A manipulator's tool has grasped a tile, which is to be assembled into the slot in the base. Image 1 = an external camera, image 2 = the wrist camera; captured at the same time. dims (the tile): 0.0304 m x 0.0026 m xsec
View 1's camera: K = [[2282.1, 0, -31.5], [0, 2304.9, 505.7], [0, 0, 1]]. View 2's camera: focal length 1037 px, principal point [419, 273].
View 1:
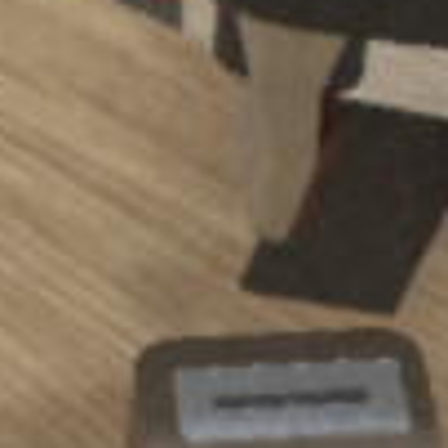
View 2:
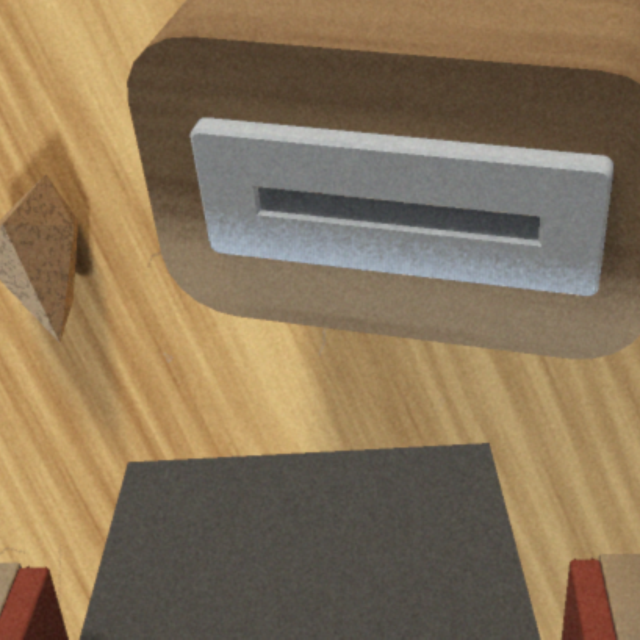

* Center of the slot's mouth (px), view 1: [292, 398]
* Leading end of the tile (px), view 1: [316, 301]
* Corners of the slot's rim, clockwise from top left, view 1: [212, 395], [368, 387], [371, 400], [214, 409]
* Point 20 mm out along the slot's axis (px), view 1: [305, 335]
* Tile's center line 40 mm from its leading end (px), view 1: [402, 117]
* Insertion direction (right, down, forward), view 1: [-0.01, 0.55, 0.84]
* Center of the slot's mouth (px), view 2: [395, 215]
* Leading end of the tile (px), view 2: [311, 463]
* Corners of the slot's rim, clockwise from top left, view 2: [256, 189], [539, 219], [538, 242], [260, 212]
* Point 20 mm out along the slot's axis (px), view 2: [349, 341]
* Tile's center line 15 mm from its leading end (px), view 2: [311, 587]
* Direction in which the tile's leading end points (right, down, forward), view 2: [-0.09, -0.43, 0.90]
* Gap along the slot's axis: 33.0 mm
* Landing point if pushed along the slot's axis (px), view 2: [394, 232]
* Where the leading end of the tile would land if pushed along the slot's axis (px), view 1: [292, 407]
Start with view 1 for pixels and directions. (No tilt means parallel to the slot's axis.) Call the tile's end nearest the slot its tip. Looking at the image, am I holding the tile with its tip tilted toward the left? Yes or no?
Yes
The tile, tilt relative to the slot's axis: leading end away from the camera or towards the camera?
Towards
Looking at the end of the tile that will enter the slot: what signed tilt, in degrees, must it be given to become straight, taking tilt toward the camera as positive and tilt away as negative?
-19°
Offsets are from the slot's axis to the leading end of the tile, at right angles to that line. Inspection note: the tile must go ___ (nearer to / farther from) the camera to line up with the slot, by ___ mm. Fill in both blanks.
Farther from, 2.2 mm
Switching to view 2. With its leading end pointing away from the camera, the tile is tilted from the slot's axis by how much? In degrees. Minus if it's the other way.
19
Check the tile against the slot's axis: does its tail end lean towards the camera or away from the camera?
Towards
